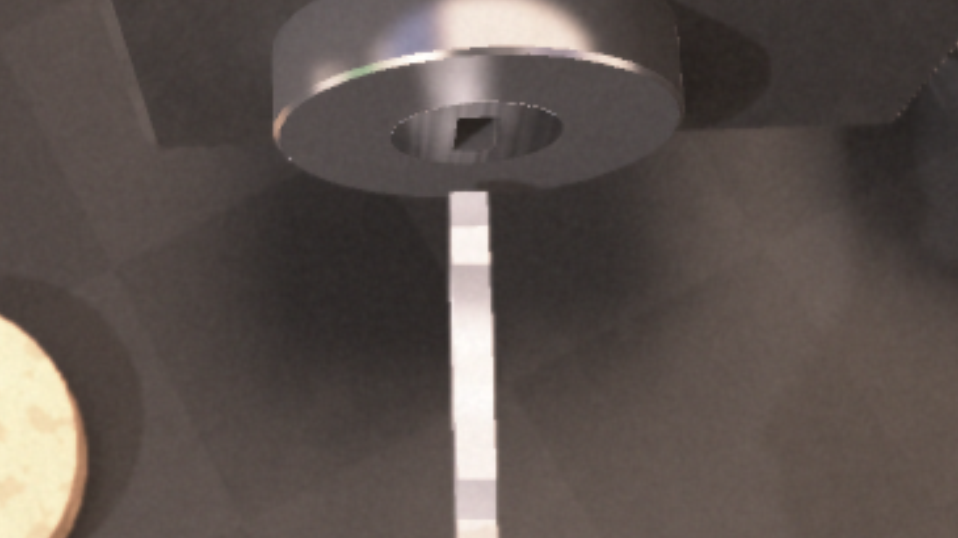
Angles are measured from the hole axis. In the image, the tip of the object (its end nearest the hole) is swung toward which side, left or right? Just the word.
right

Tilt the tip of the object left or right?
Left

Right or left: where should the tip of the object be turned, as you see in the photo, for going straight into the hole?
left

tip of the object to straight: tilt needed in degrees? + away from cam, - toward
+2°

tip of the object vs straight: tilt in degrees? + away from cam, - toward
-2°

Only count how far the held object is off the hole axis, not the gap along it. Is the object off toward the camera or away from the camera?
away from the camera

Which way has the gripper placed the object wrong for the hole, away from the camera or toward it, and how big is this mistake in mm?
Away from the camera, 9 mm.

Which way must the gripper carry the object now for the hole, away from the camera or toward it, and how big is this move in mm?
Toward the camera, 9 mm.

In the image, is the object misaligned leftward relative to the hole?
Yes

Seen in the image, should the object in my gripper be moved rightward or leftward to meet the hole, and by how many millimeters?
Rightward, 1 mm

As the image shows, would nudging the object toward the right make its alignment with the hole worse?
No
